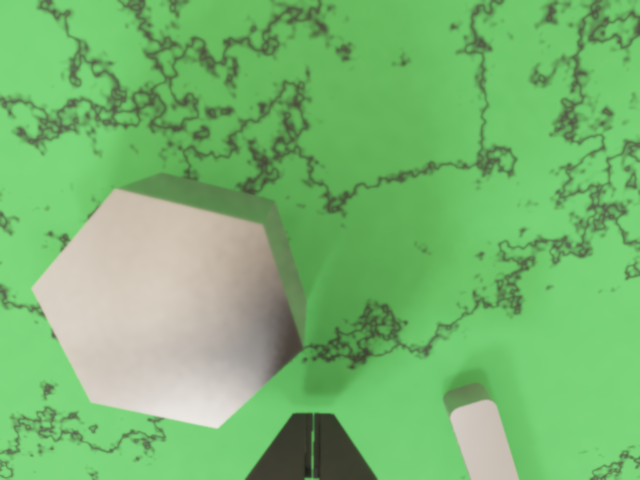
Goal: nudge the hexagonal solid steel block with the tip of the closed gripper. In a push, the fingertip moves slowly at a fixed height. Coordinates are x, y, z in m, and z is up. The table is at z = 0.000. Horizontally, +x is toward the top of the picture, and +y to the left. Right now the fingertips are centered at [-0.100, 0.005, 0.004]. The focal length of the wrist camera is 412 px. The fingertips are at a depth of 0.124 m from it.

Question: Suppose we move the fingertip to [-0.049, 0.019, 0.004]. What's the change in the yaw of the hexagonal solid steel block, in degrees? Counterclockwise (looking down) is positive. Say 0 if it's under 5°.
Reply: 24

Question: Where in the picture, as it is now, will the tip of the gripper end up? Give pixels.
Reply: [261, 258]
